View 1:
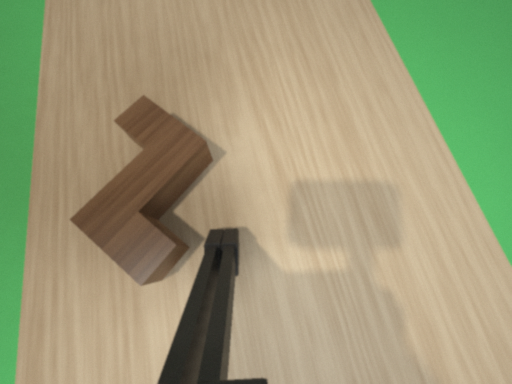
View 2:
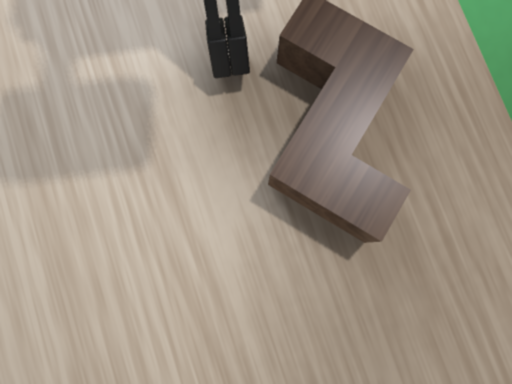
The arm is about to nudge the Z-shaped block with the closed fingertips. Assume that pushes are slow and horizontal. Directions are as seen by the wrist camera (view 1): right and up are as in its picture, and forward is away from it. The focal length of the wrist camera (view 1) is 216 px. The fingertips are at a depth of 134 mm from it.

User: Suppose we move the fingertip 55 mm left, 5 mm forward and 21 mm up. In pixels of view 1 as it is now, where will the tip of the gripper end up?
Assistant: [139, 209]

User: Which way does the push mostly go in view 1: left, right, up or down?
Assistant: left

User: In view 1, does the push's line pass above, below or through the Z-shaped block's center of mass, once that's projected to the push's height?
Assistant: Below it

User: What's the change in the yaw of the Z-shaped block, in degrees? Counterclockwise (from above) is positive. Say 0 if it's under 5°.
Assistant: -32
